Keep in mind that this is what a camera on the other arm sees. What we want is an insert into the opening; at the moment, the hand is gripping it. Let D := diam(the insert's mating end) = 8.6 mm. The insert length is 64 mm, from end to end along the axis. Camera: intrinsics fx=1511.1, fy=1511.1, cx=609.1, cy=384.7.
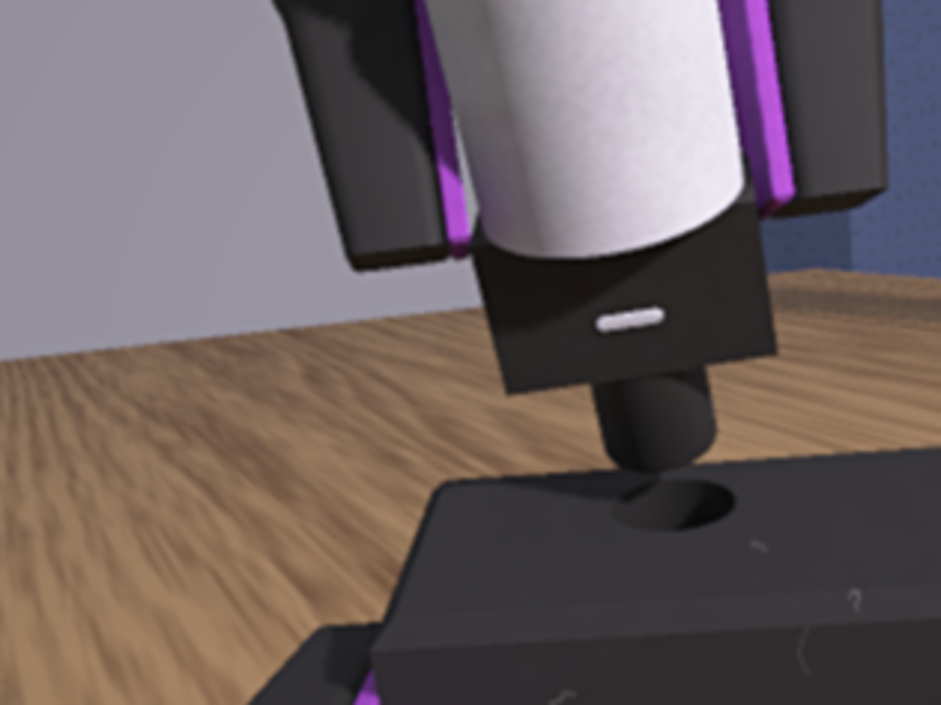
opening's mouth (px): [674, 504]
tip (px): [661, 442]
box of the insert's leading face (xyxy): [607, 412, 715, 473]
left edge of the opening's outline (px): [611, 509]
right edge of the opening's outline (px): [736, 499]
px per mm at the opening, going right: 13.7
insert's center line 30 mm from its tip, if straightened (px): [624, 31]
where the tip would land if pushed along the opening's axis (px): [665, 488]
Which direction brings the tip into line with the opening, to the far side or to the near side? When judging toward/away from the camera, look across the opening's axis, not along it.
near side
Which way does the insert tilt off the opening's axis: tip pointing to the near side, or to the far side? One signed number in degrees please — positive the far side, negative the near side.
10
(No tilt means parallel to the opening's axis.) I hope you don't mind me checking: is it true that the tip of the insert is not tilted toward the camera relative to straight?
Yes
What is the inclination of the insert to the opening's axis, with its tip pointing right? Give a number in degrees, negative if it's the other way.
5
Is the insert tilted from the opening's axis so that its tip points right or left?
right
